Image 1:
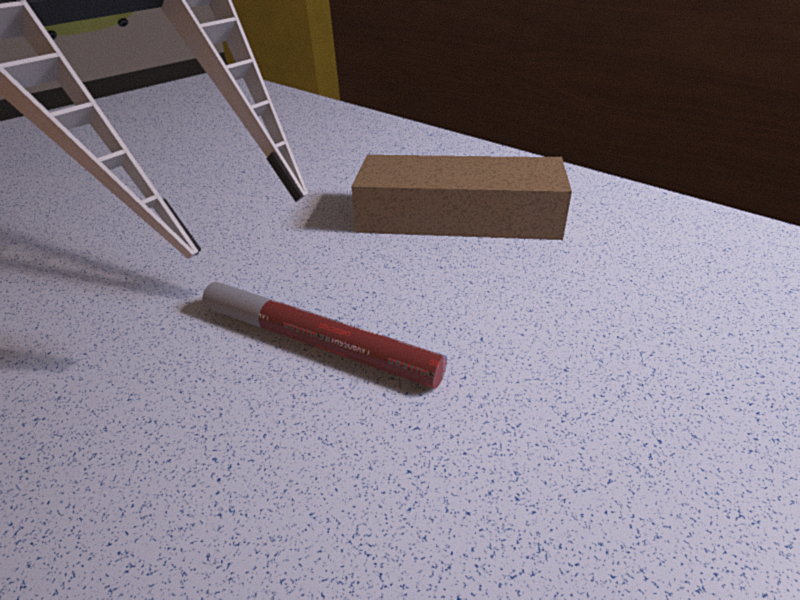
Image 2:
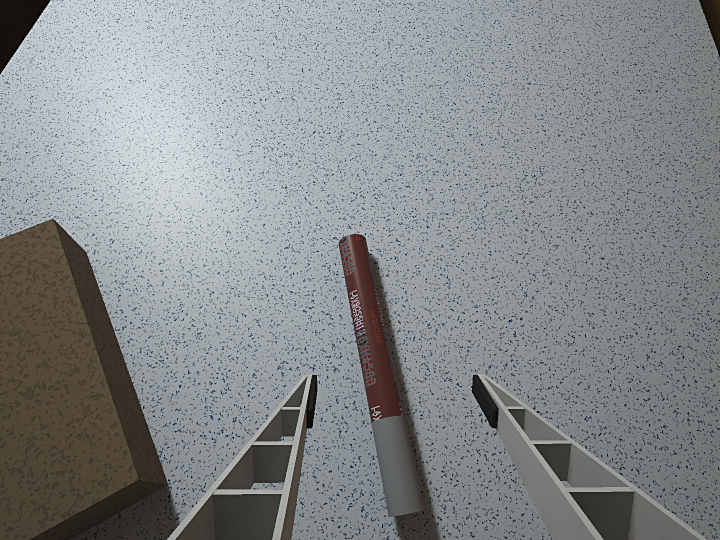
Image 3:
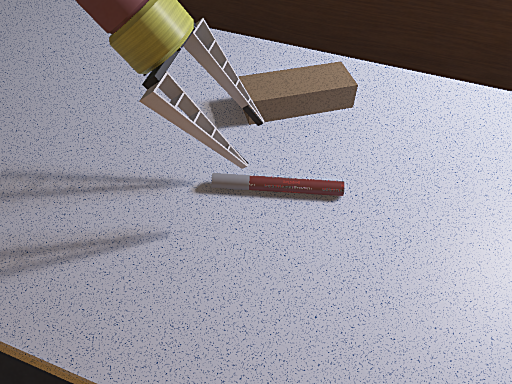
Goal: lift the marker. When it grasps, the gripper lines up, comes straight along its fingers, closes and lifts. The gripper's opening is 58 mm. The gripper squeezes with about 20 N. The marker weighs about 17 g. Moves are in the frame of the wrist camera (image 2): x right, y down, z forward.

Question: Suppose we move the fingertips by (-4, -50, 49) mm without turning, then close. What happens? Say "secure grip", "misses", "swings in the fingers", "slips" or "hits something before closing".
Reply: misses

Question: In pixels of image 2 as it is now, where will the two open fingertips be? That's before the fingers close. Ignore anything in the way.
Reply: (319, 253) and (440, 254)

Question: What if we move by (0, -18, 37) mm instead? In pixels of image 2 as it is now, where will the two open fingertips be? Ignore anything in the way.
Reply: (324, 323) and (452, 323)

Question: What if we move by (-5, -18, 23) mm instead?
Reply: (311, 327) and (448, 327)
